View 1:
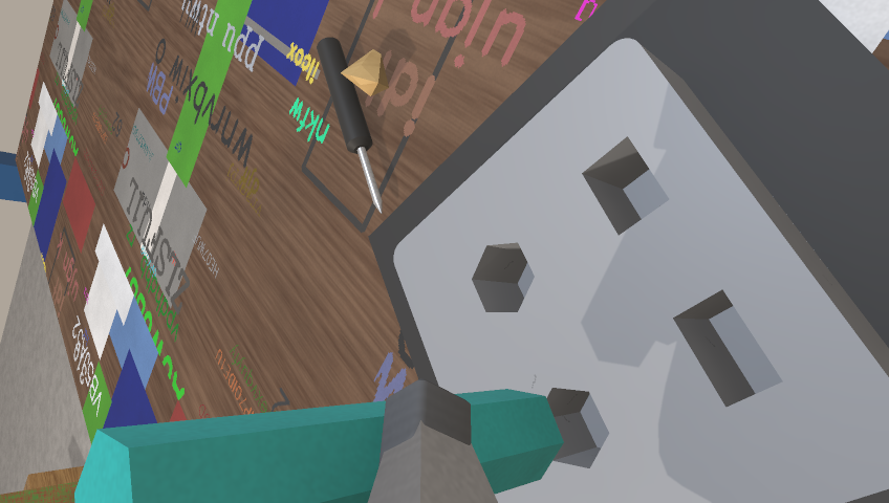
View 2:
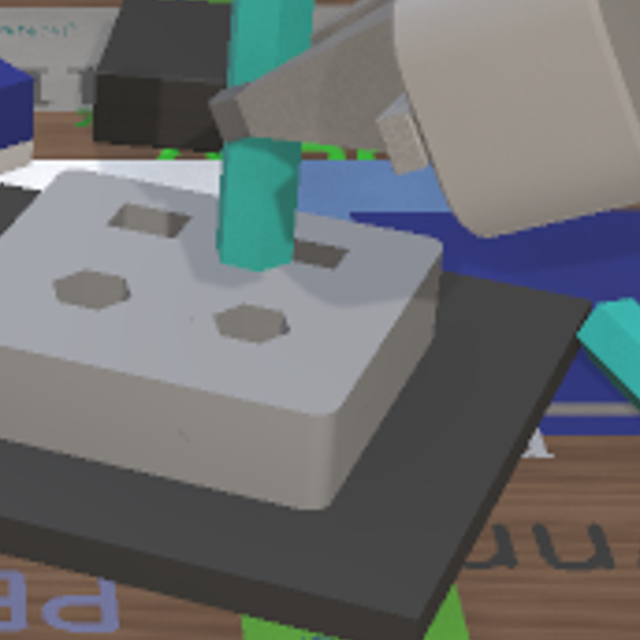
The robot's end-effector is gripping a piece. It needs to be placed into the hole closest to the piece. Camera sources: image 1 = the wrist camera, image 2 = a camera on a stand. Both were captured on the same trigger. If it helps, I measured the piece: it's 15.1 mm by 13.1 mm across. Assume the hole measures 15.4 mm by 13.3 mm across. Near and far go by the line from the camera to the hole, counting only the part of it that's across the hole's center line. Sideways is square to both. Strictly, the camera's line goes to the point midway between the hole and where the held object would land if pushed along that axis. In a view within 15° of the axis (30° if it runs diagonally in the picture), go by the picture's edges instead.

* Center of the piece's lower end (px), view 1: (523, 432)
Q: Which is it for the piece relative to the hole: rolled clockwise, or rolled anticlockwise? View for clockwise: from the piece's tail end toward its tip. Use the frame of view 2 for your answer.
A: Clockwise
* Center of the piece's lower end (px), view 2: (253, 253)
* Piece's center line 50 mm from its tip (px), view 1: (240, 489)
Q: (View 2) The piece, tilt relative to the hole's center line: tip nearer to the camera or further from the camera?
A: Nearer
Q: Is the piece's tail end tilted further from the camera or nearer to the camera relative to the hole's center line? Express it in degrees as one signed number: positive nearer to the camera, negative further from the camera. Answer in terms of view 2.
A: -2
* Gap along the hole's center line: 14.5 mm
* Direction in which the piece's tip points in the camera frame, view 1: [0.67, 0.12, 0.74]
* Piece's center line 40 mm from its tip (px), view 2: (269, 52)
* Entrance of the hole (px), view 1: (570, 426)
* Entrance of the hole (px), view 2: (251, 323)
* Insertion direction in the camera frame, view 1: [0.68, 0.10, 0.72]
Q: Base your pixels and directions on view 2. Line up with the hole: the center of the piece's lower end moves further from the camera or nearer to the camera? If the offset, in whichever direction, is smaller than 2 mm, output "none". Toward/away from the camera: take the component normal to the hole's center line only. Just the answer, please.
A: none
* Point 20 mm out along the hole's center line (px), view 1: (503, 442)
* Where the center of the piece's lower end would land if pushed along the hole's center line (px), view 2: (248, 322)
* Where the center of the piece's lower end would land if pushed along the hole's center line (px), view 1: (569, 422)
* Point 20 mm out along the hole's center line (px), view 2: (258, 228)
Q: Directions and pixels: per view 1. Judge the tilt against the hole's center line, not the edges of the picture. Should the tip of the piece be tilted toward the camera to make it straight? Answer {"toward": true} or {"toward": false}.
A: {"toward": true}
